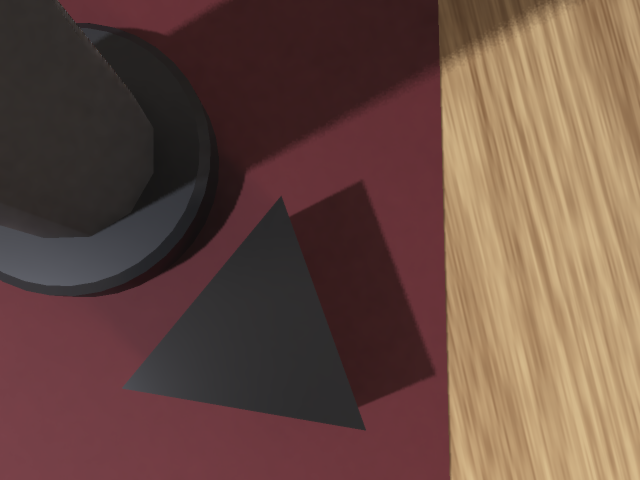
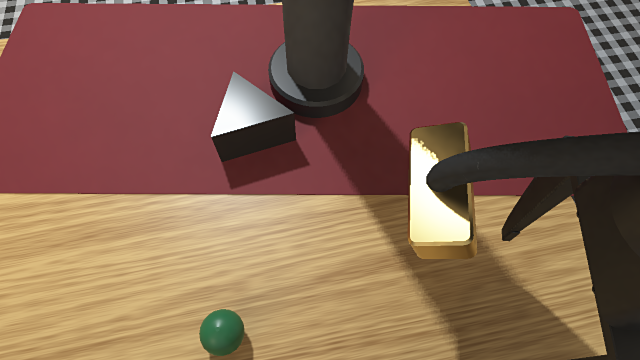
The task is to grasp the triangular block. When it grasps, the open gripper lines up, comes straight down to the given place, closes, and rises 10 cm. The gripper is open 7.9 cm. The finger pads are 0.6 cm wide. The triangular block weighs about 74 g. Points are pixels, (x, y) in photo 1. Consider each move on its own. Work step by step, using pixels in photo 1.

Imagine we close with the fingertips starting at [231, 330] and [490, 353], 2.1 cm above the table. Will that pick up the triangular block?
Way in: a finger hits the triangular block at [216, 341].
Answer: No

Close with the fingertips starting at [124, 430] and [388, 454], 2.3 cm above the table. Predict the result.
Way in: clear.
Between the pads: nothing. They close 0.7 cm to the side of it.
Answer: The fingers miss it, and close on air.
